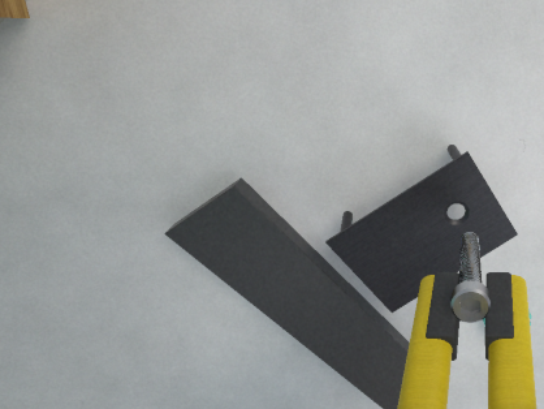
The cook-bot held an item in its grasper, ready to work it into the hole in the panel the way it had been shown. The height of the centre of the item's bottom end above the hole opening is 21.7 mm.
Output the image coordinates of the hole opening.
(456, 213)
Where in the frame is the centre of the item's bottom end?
(469, 239)
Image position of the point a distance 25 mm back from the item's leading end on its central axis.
(470, 264)
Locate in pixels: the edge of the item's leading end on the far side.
(472, 247)
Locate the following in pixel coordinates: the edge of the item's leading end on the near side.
(466, 232)
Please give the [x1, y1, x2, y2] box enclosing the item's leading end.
[460, 231, 478, 248]
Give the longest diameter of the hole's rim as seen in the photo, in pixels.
19
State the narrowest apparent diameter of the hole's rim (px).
17
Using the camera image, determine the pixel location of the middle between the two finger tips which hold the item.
(473, 285)
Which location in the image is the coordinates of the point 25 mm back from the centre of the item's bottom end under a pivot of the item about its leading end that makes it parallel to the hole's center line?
(482, 269)
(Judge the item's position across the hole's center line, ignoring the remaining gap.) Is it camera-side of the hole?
No.
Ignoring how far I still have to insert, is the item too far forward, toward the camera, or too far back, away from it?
It's too far back.
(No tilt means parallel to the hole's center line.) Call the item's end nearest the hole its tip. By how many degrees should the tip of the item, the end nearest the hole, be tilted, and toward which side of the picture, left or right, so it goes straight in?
8.4° to the left
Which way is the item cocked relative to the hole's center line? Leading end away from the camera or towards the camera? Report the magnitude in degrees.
8.6° away
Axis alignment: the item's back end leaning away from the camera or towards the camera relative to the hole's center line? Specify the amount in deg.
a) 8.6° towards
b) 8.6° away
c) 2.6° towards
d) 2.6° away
a
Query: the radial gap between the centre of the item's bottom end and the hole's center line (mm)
4
